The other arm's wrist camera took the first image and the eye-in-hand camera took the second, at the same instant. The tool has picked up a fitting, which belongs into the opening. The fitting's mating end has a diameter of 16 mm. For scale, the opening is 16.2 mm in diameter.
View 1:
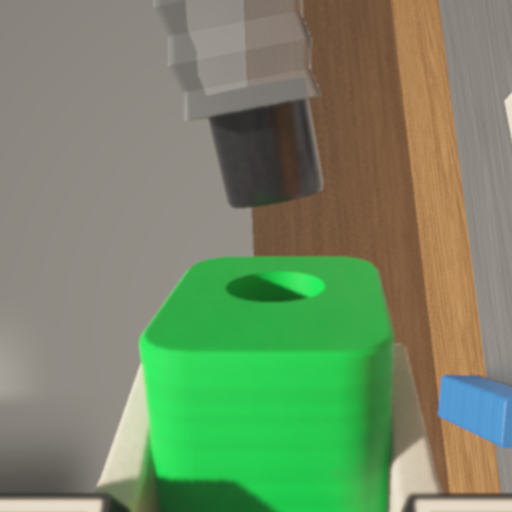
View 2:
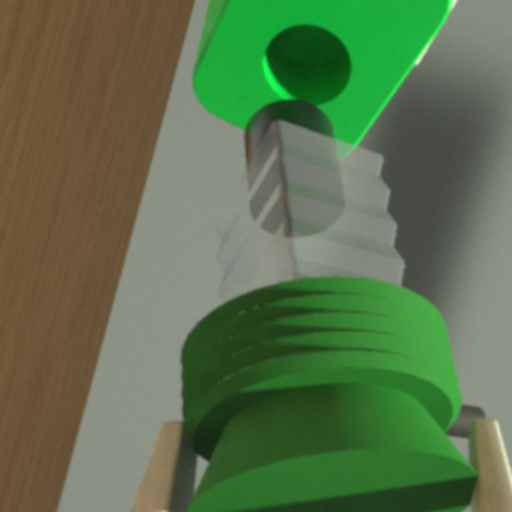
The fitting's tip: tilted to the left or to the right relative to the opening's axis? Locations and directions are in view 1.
right
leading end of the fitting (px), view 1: [276, 197]
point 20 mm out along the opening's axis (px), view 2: [302, 133]
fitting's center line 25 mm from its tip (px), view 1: [242, 33]
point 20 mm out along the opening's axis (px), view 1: [271, 161]
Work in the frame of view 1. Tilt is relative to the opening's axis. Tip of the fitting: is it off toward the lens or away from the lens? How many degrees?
Toward the lens, 3°
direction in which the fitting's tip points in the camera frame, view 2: [-0.13, -0.87, 0.47]
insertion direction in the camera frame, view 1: [0.00, 0.93, 0.37]
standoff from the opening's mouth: 13 mm
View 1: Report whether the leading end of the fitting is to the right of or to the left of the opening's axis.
right
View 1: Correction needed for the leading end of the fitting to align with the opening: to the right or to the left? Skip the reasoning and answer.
left
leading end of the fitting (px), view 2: [288, 133]
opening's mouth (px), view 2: [307, 67]
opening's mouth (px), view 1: [275, 286]
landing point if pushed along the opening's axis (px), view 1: [278, 275]
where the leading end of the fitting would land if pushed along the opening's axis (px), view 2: [292, 90]
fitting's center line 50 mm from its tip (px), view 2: [318, 375]
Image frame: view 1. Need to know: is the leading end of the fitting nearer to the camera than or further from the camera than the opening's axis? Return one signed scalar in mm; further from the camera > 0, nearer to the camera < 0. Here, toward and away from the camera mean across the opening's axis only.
6
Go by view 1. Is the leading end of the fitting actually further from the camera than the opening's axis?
yes
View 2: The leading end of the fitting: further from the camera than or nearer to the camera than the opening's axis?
further
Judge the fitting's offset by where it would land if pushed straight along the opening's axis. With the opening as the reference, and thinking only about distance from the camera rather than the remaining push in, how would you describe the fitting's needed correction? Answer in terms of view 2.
Closer to the camera
